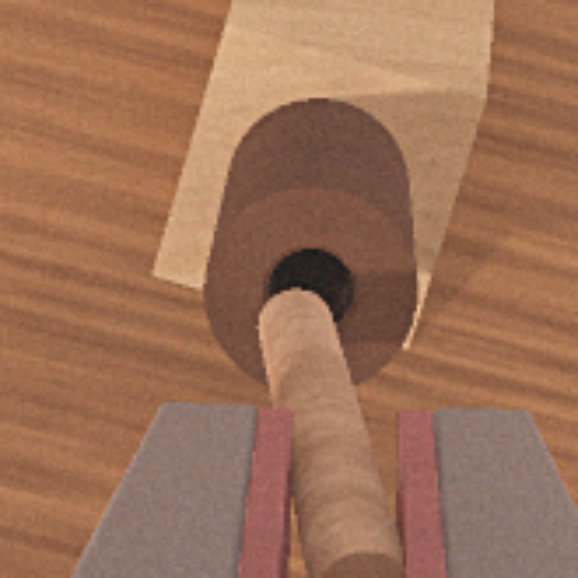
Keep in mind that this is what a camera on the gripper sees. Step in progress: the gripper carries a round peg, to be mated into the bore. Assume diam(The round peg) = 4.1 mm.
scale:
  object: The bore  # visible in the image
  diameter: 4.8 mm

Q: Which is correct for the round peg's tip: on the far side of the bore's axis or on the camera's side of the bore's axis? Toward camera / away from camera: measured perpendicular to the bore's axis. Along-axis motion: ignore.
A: Far side
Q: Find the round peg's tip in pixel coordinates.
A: x=295, y=325
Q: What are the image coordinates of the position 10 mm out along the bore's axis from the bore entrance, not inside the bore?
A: x=306, y=356
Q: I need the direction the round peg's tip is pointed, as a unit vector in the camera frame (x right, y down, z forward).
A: [-0.11, -0.12, 0.99]
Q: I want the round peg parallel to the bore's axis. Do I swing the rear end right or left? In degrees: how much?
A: Left, 7°
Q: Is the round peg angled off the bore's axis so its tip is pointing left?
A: Yes
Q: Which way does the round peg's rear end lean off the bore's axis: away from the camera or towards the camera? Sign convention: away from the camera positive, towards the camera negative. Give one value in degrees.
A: -1
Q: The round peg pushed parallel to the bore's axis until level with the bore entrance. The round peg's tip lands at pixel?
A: x=296, y=311
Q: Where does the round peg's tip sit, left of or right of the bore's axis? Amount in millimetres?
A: Left, 0.7 mm
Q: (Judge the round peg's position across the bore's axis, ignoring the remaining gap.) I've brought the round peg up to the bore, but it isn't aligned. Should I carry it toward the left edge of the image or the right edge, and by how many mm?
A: The right edge, 0.7 mm
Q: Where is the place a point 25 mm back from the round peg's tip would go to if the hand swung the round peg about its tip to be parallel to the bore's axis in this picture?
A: x=278, y=527
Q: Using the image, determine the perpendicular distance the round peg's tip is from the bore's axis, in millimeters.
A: 1.4 mm
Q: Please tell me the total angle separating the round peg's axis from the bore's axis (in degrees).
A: 7°
